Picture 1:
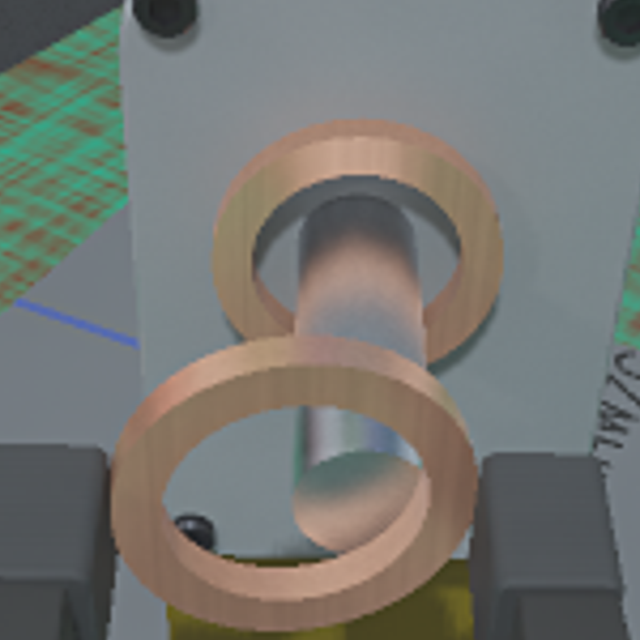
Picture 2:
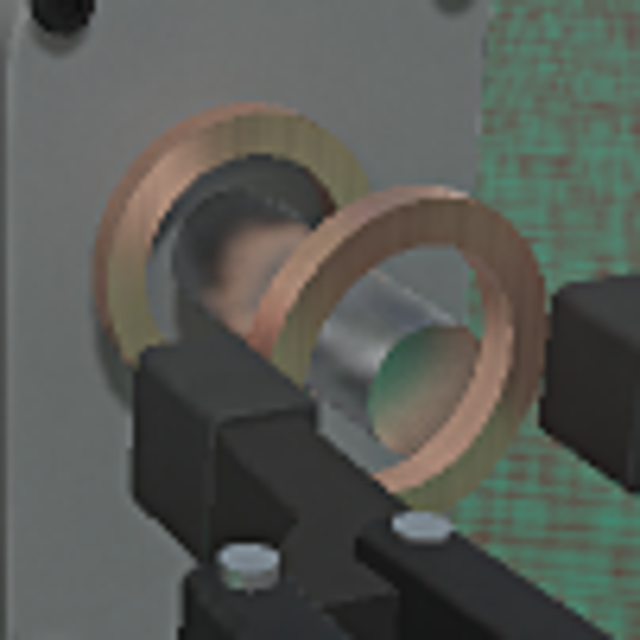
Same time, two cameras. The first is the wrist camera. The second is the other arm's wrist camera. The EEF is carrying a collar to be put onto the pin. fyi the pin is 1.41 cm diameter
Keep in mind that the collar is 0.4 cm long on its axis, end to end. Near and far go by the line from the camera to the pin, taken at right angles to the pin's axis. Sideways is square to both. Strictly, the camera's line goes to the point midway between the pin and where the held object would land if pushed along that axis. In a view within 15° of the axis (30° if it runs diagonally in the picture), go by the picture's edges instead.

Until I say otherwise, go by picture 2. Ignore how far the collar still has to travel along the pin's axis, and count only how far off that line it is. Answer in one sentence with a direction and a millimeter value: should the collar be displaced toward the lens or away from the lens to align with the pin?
It should be displaced 9.0 mm away from the lens.
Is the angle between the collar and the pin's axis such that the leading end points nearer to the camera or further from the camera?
Nearer
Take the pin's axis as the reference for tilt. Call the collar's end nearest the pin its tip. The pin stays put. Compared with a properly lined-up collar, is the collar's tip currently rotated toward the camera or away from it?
The tip is rotated 5.7° toward the camera.
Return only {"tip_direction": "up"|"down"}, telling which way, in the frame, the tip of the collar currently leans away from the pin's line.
{"tip_direction": "down"}
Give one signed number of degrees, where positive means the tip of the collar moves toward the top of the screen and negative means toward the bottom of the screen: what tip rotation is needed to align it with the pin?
3.7
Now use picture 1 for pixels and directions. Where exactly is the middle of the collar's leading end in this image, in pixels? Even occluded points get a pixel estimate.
(291, 477)
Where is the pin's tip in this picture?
(364, 504)
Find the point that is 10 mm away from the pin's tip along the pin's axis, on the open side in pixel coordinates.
(366, 579)
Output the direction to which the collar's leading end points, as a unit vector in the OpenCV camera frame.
[-0.11, -0.70, 0.71]
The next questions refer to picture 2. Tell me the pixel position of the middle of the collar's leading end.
(382, 355)
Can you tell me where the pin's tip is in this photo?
(431, 390)
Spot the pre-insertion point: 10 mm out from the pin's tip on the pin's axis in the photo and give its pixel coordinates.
(485, 428)
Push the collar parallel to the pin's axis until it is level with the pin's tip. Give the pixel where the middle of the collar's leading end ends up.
(371, 348)
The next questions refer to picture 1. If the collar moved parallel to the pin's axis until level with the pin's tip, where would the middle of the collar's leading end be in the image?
(291, 461)
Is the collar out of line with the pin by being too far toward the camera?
Yes
